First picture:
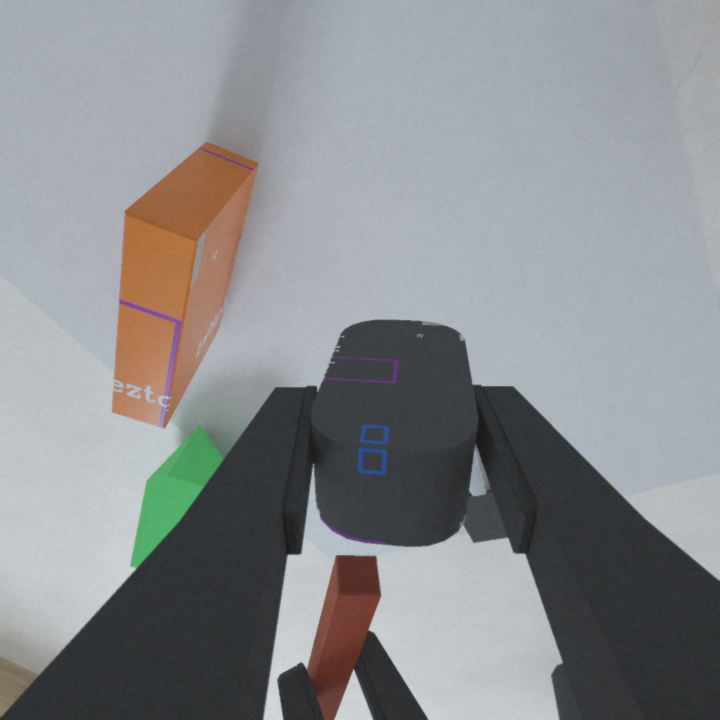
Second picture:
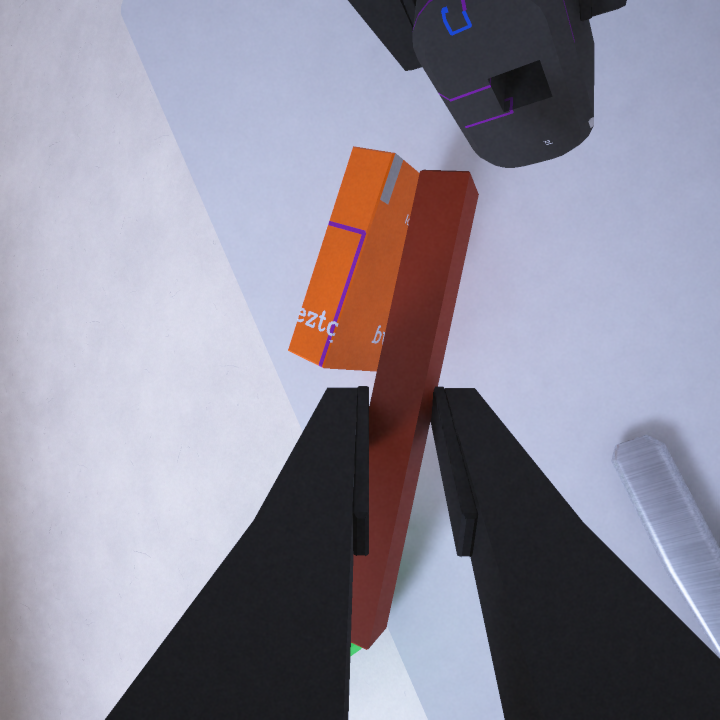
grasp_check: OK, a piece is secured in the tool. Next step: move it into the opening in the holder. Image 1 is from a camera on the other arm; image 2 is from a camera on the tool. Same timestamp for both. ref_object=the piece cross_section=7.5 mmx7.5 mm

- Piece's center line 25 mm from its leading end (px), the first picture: [337, 641]
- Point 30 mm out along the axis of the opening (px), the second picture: [511, 256]
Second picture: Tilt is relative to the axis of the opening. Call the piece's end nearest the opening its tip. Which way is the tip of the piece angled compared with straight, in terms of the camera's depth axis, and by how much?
Toward the camera, 11°
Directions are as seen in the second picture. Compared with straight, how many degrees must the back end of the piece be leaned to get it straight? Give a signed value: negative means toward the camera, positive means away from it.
-11°
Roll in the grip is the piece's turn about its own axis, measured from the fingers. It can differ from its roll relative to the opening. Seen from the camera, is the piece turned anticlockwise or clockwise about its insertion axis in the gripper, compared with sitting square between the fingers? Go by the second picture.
Anticlockwise
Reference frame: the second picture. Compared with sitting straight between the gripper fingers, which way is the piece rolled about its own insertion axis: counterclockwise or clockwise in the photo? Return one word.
counterclockwise
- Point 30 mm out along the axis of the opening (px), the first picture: [402, 589]
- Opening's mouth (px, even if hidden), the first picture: [408, 467]
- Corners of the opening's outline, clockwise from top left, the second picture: [487, 78], [539, 59], [552, 96], [503, 112]
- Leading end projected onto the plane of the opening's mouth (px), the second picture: [459, 77]
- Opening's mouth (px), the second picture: [520, 87]
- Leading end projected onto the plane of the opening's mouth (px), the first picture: [357, 489]
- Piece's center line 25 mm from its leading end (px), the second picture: [416, 340]
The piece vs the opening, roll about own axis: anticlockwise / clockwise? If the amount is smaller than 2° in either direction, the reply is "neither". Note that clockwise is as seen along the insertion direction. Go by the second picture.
Clockwise
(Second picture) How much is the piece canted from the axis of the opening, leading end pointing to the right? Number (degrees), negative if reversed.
8
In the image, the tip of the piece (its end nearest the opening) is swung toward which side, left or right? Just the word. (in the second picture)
right
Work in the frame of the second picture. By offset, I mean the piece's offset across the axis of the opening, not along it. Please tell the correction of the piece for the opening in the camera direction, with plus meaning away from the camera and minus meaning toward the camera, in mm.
+3 mm
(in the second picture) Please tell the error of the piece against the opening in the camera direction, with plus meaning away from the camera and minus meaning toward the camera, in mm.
-3 mm
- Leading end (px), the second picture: [450, 180]
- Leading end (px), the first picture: [358, 573]
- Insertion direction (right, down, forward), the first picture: [0.00, -0.89, -0.45]
